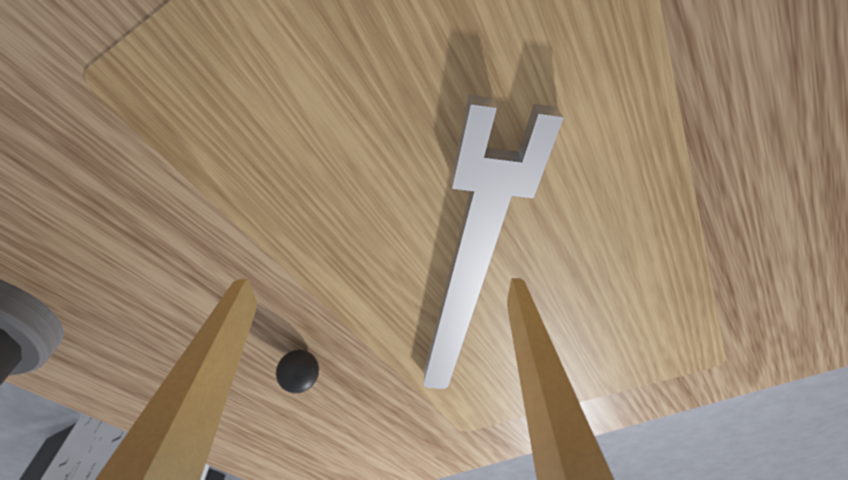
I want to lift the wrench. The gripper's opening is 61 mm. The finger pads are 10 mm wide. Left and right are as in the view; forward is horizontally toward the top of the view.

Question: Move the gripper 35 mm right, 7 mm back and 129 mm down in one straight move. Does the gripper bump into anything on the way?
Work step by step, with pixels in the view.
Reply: Path of the gripper's tip: (380, 290) to (475, 100)
Height above the table: 119 mm to -11 mm
After 112 mm, a finger hits the wrench at (538, 114).
Answer: Yes
